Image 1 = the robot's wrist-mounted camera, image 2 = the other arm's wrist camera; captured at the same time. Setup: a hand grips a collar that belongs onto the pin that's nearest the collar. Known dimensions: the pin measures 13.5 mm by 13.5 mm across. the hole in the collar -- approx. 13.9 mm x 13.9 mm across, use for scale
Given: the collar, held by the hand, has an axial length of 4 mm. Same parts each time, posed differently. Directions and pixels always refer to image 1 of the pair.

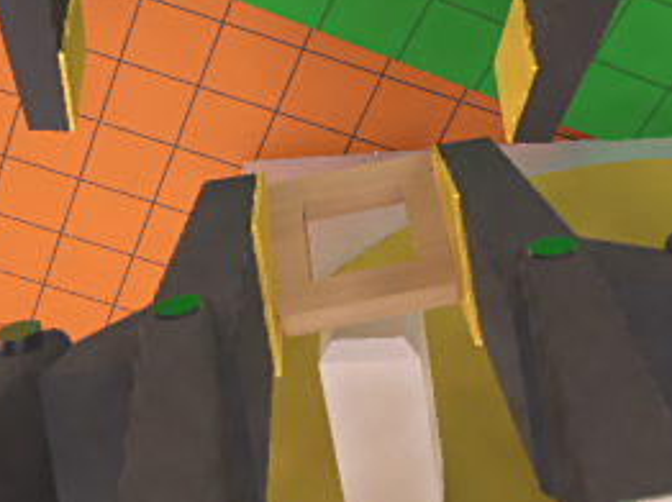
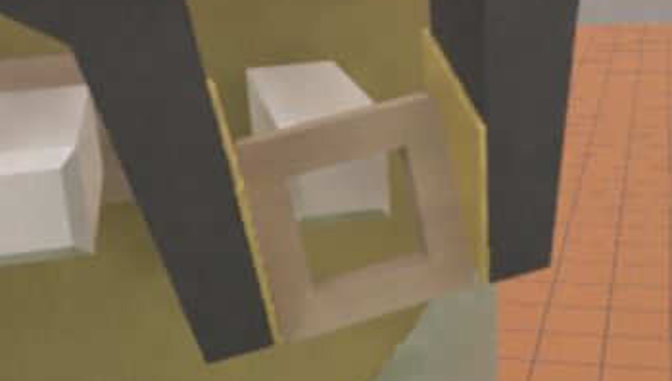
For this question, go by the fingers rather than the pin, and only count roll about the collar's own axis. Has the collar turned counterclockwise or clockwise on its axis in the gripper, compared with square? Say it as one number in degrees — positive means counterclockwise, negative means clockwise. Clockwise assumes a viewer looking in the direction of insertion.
0.1

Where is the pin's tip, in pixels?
[368, 310]

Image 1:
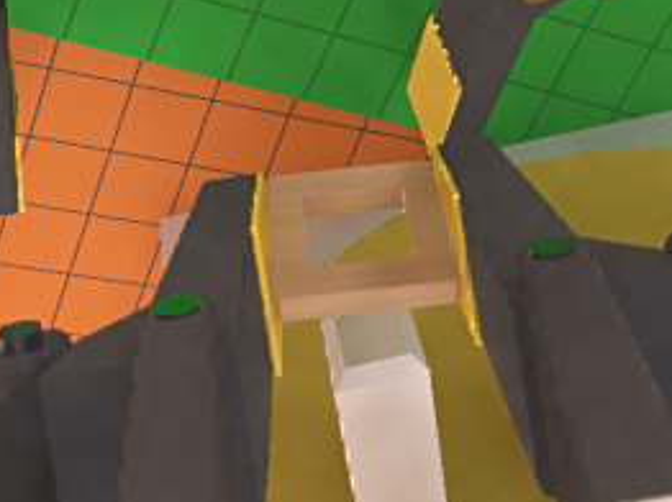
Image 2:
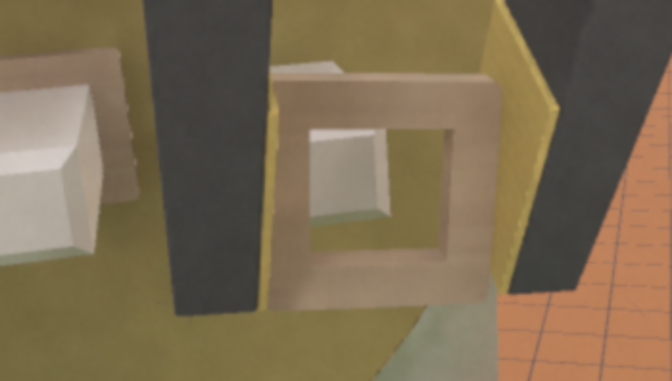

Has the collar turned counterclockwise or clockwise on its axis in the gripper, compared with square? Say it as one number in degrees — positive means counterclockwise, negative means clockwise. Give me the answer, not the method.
0.0

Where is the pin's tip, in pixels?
[371, 335]

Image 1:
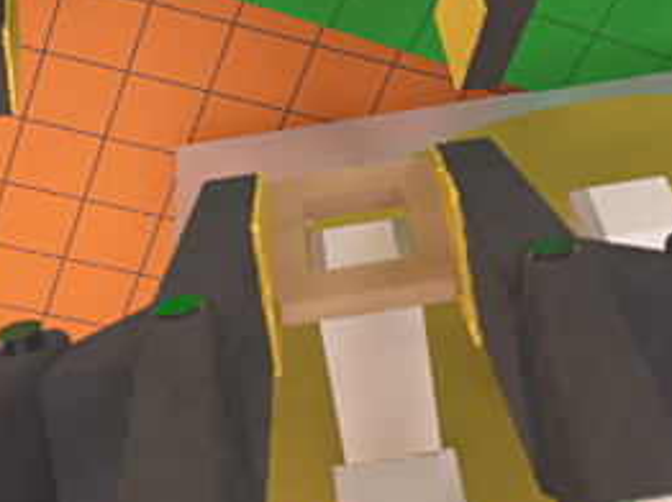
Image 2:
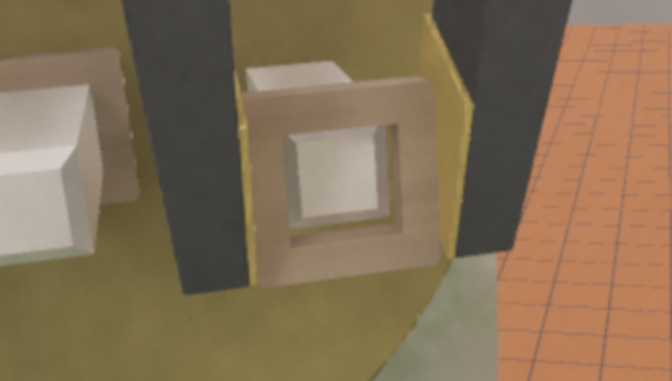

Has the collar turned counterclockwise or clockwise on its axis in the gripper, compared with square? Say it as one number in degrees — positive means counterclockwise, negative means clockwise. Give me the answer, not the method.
0.0

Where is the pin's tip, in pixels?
[360, 249]

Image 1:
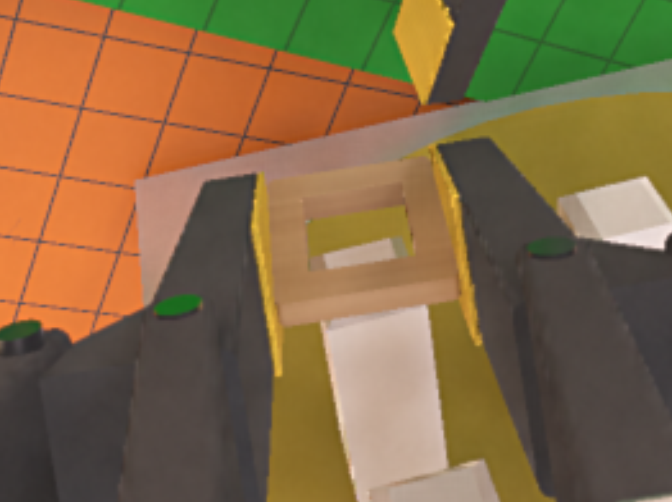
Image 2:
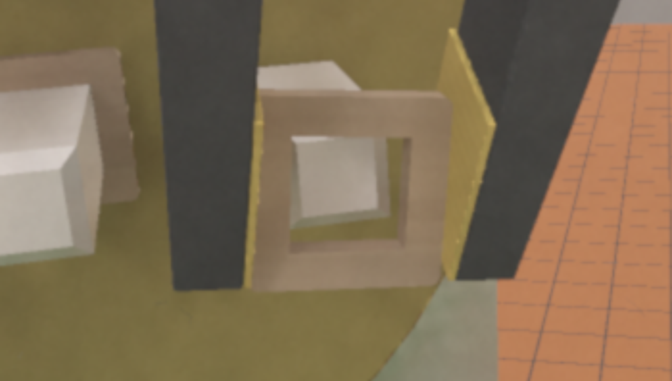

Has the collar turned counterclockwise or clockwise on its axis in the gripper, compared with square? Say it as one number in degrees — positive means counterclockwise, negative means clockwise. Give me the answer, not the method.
0.0

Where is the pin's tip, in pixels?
[364, 270]
